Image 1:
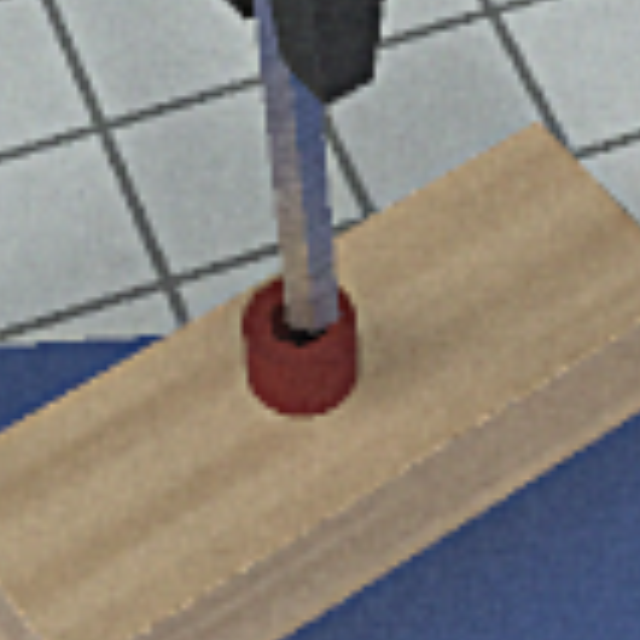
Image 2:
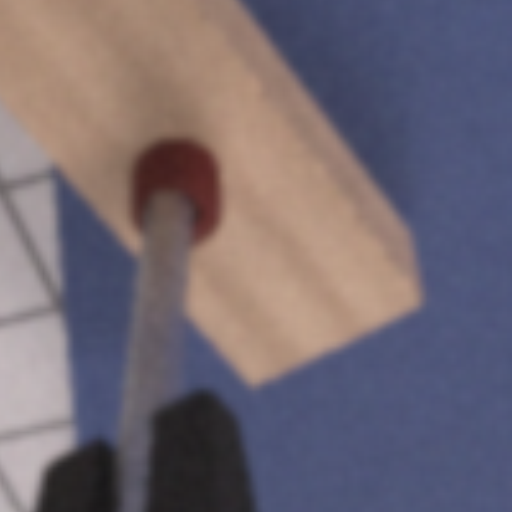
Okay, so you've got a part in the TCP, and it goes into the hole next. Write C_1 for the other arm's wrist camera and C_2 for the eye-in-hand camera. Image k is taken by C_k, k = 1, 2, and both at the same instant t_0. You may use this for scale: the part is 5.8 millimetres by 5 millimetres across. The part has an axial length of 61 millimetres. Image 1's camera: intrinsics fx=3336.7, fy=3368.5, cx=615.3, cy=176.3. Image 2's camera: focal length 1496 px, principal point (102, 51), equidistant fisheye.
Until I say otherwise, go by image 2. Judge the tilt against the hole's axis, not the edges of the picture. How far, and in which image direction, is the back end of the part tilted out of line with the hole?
3° to the left
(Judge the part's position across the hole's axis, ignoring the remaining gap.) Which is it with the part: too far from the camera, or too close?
Too close to the camera, 1.3 mm.
